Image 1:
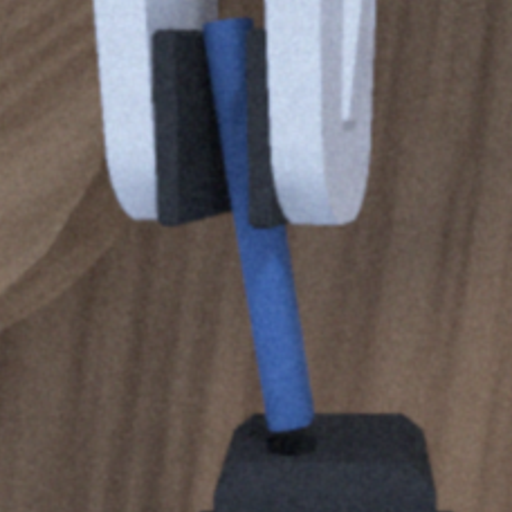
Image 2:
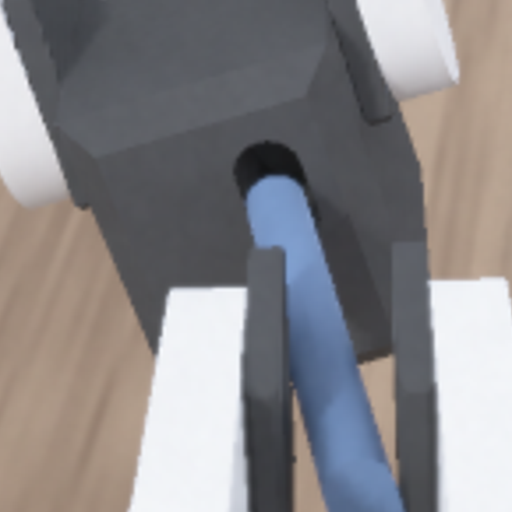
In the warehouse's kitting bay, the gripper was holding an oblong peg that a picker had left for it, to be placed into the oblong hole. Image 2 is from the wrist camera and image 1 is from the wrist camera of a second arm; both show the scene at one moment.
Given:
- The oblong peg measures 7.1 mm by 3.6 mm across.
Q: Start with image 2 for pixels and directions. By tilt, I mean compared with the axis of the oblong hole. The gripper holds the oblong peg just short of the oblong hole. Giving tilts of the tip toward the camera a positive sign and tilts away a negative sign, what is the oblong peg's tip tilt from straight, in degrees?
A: -2.5°

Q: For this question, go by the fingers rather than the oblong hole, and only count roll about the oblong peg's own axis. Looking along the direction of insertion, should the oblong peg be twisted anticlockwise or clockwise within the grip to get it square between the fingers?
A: clockwise

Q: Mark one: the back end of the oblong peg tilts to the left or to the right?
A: right

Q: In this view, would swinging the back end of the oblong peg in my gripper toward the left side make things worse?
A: No

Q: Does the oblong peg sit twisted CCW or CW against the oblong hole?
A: It sits twisted 3.5° CW.

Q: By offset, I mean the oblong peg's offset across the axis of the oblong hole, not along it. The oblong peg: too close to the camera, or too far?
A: Too far

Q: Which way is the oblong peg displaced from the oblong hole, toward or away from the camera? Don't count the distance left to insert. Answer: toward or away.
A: away
